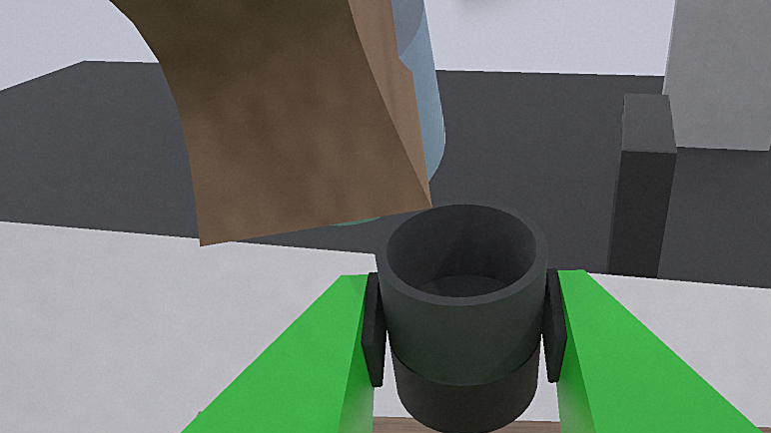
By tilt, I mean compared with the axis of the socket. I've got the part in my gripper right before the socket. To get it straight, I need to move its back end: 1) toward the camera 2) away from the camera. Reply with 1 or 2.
2

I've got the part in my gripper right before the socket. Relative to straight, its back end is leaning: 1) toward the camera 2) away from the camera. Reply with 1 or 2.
1

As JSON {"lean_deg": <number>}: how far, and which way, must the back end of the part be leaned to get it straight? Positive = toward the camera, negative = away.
{"lean_deg": -19}

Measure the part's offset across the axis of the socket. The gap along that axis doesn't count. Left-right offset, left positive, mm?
14.3 mm

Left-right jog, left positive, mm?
-14.3 mm

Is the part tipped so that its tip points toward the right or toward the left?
Its tip points toward the right.

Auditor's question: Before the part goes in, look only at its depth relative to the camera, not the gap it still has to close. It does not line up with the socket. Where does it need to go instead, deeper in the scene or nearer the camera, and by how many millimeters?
Deeper in the scene, 7.9 mm

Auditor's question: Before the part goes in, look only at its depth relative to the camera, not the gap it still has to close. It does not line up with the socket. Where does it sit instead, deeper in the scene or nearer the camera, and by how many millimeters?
Nearer the camera, 7.9 mm
